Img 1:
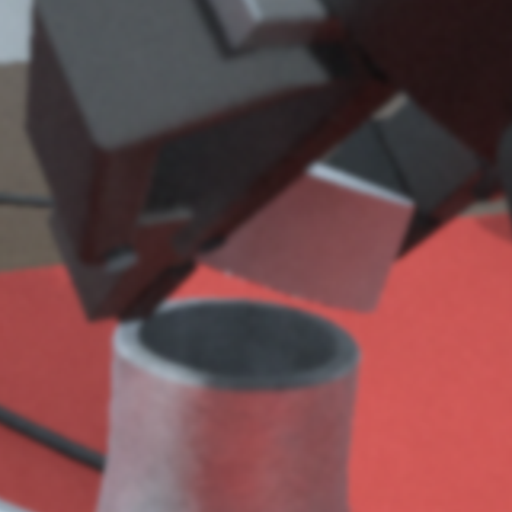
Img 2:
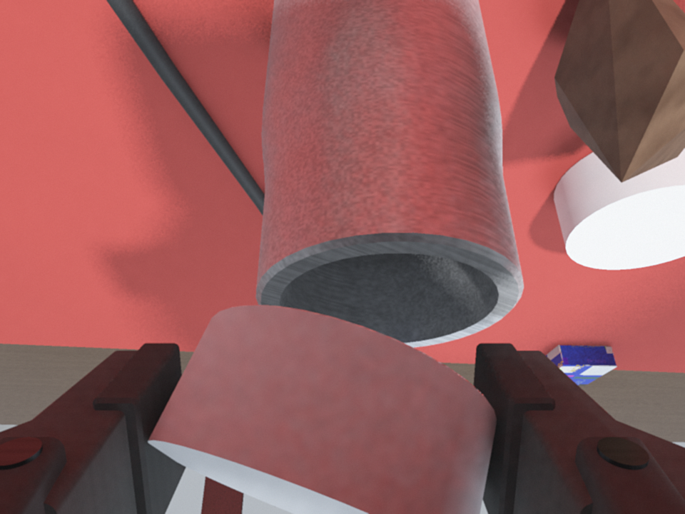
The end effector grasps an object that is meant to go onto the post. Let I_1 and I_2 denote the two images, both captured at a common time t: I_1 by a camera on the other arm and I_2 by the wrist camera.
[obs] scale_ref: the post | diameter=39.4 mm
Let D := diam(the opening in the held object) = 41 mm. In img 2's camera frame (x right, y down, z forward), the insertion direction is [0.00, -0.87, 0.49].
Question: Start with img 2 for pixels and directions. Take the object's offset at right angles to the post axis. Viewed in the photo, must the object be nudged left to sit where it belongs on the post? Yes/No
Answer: No
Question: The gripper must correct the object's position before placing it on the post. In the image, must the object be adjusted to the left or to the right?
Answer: To the right
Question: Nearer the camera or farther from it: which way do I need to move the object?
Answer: Nearer the camera.
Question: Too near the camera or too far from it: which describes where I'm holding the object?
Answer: Too far from it.
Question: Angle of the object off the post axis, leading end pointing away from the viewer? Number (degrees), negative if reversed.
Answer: 3
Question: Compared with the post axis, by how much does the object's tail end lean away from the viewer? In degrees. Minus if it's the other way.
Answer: -3
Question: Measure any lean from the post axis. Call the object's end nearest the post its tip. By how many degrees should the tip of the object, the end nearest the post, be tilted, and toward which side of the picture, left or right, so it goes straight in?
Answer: 19° to the left
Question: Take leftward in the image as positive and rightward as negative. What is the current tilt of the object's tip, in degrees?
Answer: -19°
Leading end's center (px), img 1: [247, 263]
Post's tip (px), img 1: [238, 337]
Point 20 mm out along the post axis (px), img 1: [246, 216]
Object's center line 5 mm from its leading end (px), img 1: [257, 234]
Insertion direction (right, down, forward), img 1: [-0.02, 0.94, 0.35]
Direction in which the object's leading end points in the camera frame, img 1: [-0.31, 0.93, 0.20]
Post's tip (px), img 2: [387, 306]
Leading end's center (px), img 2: [346, 381]
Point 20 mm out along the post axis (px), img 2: [394, 447]
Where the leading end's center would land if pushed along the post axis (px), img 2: [346, 323]
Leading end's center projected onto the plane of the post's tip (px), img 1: [243, 318]
